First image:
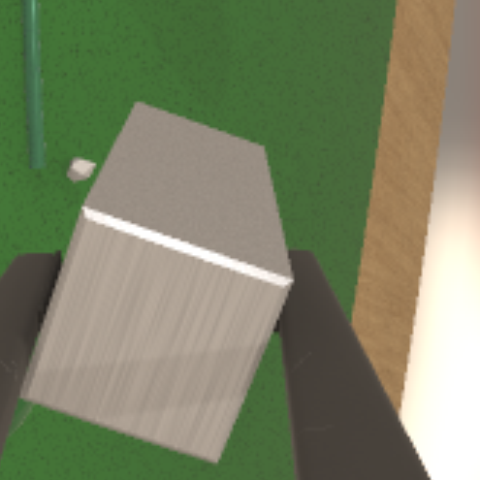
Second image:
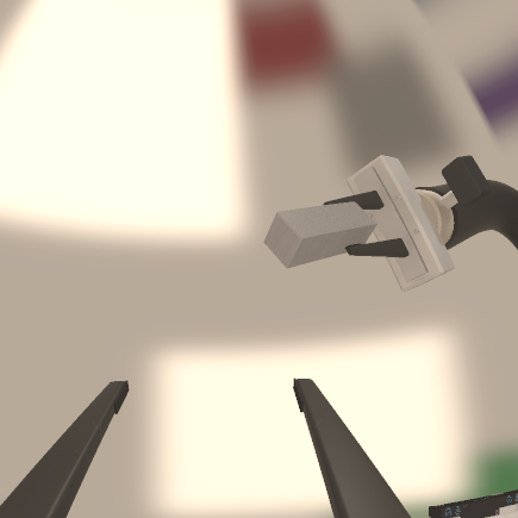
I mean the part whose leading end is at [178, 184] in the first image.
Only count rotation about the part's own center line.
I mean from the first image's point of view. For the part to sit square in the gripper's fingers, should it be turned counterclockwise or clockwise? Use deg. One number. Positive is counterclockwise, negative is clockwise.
21
